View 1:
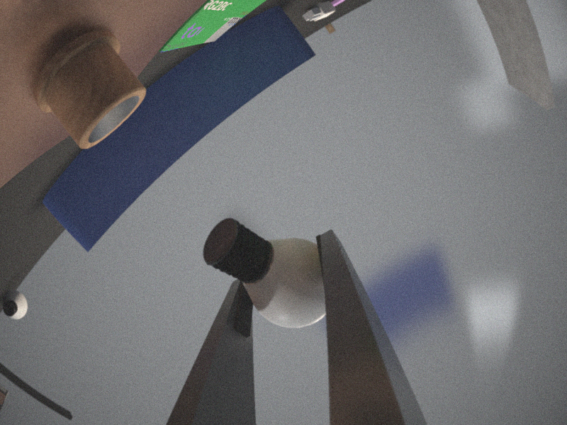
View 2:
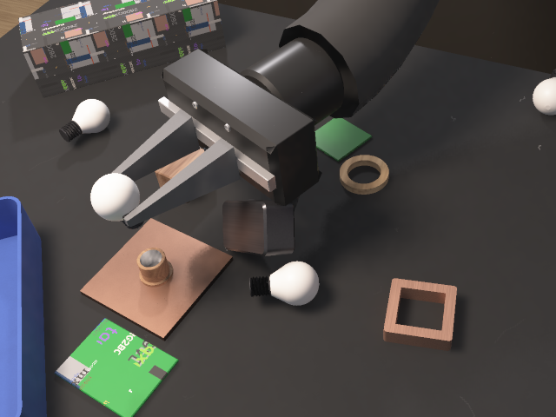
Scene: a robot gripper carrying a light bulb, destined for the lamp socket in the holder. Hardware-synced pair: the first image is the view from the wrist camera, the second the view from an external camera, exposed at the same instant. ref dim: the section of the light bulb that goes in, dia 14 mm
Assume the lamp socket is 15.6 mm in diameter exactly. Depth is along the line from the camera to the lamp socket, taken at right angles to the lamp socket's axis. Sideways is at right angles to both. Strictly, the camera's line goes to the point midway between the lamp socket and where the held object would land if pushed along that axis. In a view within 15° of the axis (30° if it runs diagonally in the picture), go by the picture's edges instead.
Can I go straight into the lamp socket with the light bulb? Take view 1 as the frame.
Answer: Not yet. Swing the light bulb's back end 13 deg toward the bottom of the picture and 8 deg nearer to the camera, pivoting on its leading end. Move the light bulb 1 mm toward the top of the picture and 1 mm nearer to the camera. Then slide it straight in.
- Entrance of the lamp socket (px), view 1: [113, 119]
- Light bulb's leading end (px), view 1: [217, 239]
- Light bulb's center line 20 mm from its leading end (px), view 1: [270, 269]
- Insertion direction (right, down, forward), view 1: [-0.57, -0.70, -0.42]
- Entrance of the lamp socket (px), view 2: [150, 258]
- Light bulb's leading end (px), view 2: [135, 220]
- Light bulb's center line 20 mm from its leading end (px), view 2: [122, 206]
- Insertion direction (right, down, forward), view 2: [0.10, 0.67, 0.74]
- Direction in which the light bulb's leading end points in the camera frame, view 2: [0.20, 0.47, 0.86]
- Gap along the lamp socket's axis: 39 mm
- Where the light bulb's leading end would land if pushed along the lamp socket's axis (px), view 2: [149, 257]
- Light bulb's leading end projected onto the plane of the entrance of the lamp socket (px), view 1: [112, 122]
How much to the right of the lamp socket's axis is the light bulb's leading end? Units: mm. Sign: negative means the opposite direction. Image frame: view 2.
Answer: -1
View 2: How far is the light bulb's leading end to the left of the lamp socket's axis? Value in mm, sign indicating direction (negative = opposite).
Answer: 1
